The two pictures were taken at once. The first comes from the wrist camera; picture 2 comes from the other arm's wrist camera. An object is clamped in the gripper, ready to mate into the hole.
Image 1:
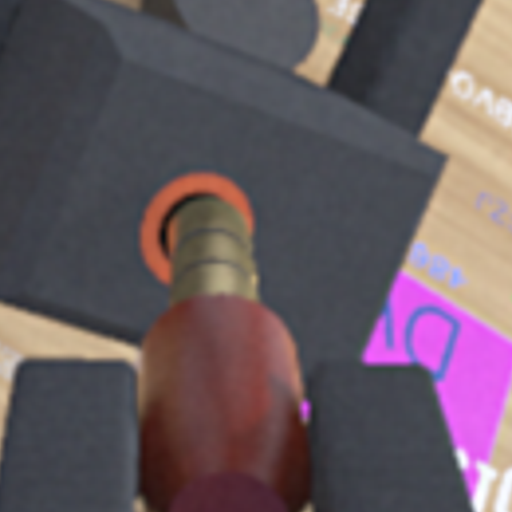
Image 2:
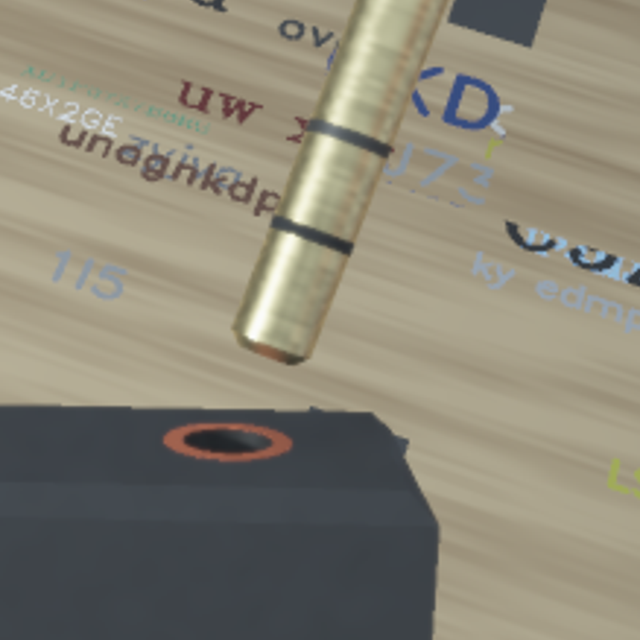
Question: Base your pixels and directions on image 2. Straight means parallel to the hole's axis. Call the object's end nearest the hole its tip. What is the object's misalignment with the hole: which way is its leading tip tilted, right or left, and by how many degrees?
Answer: Left, 19 degrees
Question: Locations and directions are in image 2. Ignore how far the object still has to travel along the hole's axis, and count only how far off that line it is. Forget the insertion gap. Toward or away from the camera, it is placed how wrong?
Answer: Too much toward the camera
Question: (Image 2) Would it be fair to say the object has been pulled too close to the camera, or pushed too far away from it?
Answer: pulled
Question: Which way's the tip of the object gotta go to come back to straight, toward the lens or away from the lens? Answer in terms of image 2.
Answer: Away
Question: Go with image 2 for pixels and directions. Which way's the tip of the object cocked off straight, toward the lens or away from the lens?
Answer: Toward
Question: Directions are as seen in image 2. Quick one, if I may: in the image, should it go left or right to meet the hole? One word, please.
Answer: left
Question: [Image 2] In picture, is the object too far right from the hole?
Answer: Yes
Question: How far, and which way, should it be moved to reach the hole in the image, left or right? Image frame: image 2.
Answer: 3 mm left
